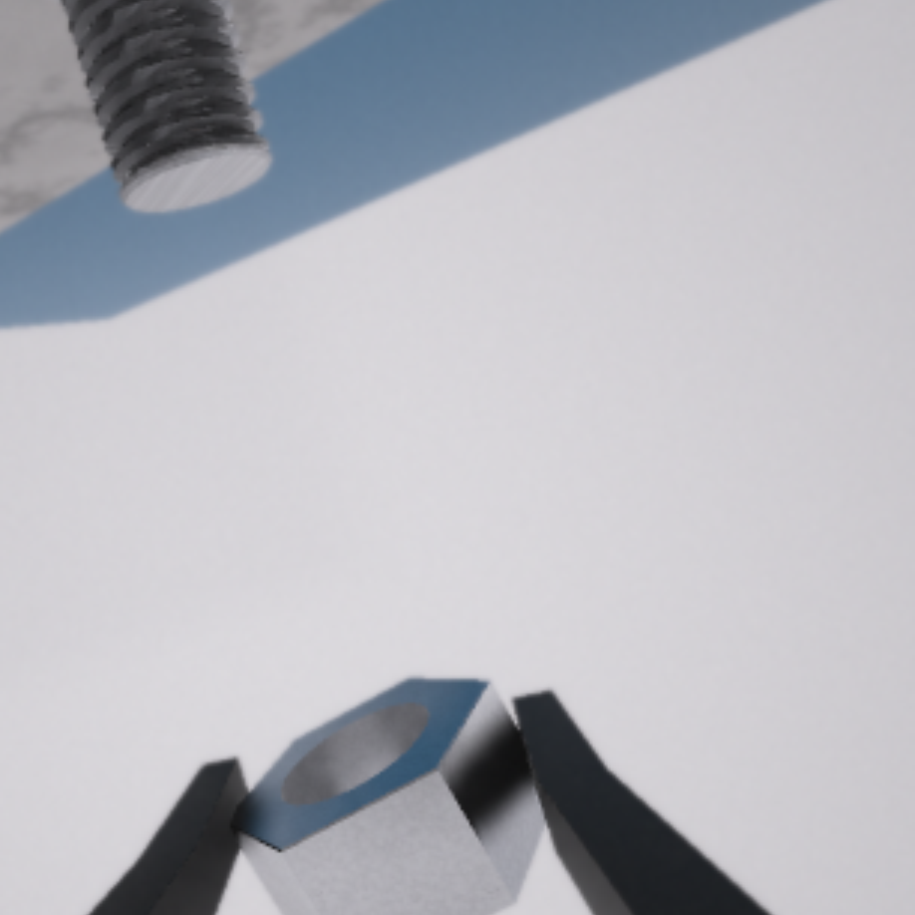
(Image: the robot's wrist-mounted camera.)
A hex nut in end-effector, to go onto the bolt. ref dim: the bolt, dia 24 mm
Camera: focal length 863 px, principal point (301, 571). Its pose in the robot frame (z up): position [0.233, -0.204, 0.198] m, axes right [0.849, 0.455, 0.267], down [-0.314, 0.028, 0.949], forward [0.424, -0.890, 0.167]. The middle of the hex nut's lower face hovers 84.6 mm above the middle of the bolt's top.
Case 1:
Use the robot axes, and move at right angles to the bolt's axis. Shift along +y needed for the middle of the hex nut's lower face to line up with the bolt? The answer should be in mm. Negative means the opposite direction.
-14.9

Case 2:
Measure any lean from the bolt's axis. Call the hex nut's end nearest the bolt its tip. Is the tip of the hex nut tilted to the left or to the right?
The tip is tilted to the left.

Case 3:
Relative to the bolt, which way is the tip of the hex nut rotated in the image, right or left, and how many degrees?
Left, 15 degrees

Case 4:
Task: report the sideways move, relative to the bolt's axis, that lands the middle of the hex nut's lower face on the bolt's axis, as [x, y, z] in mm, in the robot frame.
[7.7, -14.9, 0.0]

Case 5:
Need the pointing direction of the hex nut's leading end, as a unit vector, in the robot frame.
[-0.21, -0.14, -0.97]

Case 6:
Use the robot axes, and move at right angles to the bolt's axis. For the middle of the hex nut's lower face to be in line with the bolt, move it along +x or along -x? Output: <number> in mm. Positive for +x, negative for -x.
7.7

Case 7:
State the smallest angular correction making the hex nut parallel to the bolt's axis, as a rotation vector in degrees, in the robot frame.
[8, -12, 0]

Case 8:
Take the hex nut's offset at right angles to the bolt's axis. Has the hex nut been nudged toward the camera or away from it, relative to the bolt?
Toward it

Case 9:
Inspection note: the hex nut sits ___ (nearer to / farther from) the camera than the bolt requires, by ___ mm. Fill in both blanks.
Nearer to, 16.7 mm

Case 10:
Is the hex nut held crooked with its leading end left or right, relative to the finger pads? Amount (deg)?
15° left

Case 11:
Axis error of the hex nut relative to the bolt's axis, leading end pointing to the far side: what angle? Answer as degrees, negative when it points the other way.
2

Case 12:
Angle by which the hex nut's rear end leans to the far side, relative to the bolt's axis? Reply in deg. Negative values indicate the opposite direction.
-2
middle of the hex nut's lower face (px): (353, 751)
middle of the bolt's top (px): (197, 185)
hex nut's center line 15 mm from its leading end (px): (404, 835)
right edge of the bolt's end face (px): (268, 165)
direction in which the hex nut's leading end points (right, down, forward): [-0.50, -0.85, -0.13]
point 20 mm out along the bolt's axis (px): (235, 320)
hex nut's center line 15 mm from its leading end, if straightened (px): (379, 844)
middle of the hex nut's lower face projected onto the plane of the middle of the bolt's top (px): (184, 149)
